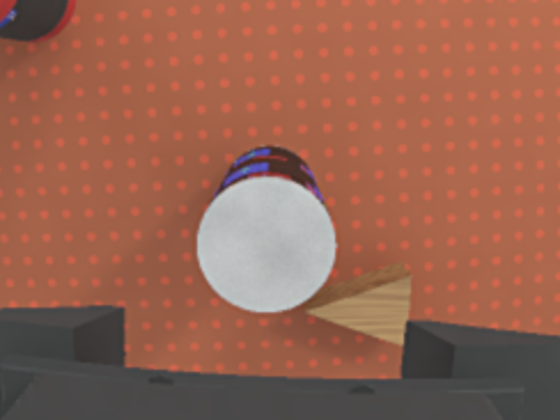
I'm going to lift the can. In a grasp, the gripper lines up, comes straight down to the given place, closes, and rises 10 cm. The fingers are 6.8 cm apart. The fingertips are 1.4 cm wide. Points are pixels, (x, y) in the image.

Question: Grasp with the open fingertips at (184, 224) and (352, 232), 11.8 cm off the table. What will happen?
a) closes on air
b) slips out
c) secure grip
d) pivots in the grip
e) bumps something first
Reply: c
